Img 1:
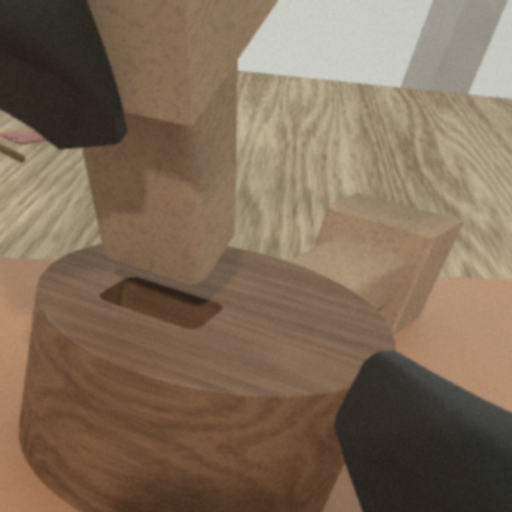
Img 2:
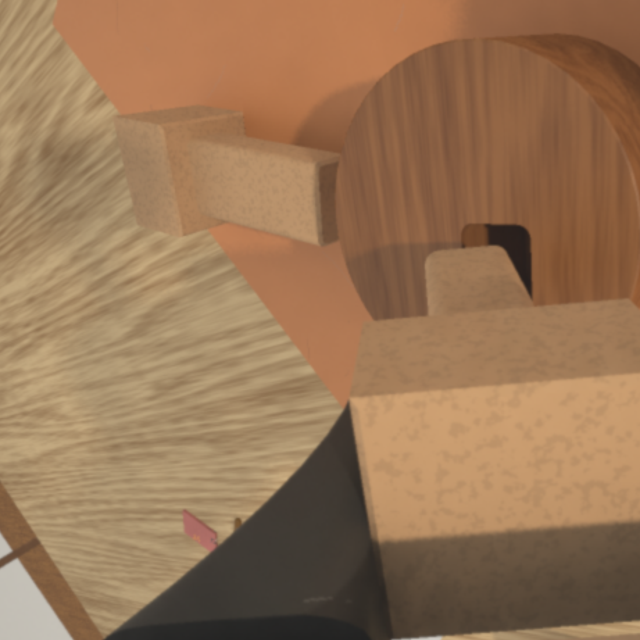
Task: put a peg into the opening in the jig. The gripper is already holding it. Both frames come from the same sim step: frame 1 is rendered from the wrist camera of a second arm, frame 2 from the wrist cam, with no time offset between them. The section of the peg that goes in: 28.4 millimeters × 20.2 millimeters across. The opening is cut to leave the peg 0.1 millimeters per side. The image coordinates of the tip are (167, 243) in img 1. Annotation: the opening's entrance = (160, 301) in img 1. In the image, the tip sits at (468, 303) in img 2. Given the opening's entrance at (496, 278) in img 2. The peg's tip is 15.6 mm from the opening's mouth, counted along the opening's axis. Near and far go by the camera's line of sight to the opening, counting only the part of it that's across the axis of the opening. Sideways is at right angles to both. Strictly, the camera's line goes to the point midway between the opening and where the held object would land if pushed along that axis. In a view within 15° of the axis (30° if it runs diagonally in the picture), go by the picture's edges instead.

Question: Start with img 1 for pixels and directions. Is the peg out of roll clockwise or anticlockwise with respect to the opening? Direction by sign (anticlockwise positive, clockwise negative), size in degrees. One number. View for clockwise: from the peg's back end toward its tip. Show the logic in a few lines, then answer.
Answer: Across its tip, its midline runs from (122, 229) to (215, 258)
Matched to the opening, that would run from (122, 230) to (216, 257)
So it's rolled about 1° clockwise
Answer: -1
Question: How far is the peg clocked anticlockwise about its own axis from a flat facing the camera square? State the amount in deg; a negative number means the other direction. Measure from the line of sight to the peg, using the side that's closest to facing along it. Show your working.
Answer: Across its tip, its midline runs from (122, 229) to (215, 258)
Square to the camera, that would run from (115, 252) to (221, 233)
So it's rolled about 33° clockwise
Answer: -33
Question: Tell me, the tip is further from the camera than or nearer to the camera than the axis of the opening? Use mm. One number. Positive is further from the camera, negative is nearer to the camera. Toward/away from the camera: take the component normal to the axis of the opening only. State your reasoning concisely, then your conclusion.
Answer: Img 1: tip at (167, 243), opening at (160, 301)
Img 2: tip at (468, 303), opening at (496, 278)
Let g be the gap along the axis, d the offset away from img 1's camera, and s the offset to the right in img 1
s ≈ -1.6 mm
In img 1 it looks 14.5 mm out along the axis: 0.91 g + 0.41 d = 14.5
In img 2 it looks 9.2 mm out along the axis: 0.54 g + 0.83 d - 0.17 s = 9.2
Solving: g = 15.7 mm, d = 0.6 mm
Answer: 0.6
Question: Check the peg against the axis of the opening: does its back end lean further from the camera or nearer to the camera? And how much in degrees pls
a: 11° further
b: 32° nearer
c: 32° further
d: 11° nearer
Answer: b
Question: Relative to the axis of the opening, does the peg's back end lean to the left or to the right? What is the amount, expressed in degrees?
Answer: 11° left
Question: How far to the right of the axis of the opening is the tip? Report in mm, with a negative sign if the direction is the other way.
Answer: -1.6
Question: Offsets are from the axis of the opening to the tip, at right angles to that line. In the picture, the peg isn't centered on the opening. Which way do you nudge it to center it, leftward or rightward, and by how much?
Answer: Rightward, 1.6 mm
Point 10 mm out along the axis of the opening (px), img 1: (168, 266)
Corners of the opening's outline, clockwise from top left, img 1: (94, 297), (130, 274), (227, 305), (195, 332)
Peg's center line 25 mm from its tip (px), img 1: (160, 172)
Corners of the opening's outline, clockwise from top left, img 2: (459, 223), (530, 224), (533, 333), (467, 325)
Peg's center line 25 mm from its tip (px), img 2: (477, 340)
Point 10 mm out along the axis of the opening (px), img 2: (478, 290)
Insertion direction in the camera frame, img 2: [0.54, -0.47, 0.70]
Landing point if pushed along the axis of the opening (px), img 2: (497, 284)
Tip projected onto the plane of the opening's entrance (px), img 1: (154, 299)
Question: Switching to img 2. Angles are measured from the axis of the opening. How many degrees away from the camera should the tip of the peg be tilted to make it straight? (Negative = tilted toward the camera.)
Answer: -30°
